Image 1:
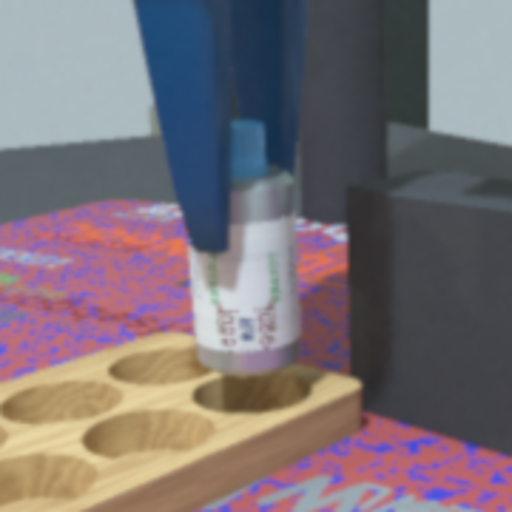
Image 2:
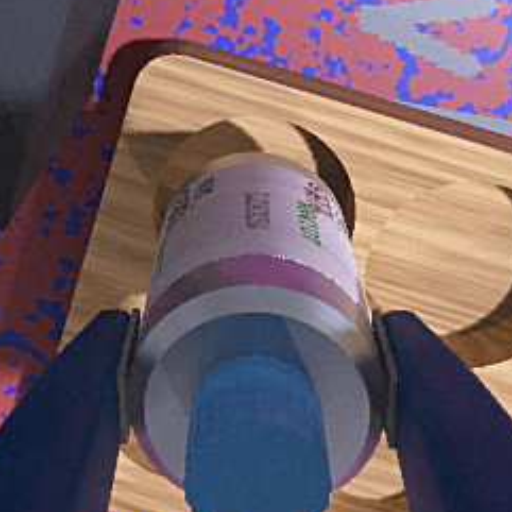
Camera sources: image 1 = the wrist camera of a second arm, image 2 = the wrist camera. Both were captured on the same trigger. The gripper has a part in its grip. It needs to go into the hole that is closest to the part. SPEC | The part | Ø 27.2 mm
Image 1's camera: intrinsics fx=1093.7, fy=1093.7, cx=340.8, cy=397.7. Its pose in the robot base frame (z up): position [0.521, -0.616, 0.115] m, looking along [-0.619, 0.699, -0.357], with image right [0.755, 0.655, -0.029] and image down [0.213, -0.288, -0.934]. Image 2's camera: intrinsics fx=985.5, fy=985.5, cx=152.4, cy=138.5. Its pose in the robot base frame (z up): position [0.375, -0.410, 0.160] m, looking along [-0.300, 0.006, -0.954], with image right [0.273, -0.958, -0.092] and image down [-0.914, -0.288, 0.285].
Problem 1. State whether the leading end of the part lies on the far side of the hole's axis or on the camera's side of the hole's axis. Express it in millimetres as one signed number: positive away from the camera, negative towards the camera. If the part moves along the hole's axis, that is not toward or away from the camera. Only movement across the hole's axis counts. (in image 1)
0.0
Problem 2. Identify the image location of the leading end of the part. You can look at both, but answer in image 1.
[250, 361]
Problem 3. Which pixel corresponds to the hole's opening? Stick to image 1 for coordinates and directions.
[252, 391]
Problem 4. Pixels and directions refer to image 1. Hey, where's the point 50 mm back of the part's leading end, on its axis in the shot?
[238, 170]
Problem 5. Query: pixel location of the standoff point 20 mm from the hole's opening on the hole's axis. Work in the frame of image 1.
[247, 319]
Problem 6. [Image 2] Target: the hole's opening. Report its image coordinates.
[253, 213]
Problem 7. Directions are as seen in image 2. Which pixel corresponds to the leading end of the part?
[253, 233]
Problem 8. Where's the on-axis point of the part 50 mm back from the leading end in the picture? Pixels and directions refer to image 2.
[255, 418]
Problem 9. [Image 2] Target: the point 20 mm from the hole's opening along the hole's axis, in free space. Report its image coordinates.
[253, 264]
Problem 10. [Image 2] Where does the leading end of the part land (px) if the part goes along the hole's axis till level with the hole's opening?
[253, 213]
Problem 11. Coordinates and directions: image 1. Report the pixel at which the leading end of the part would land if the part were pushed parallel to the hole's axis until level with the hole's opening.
[252, 391]
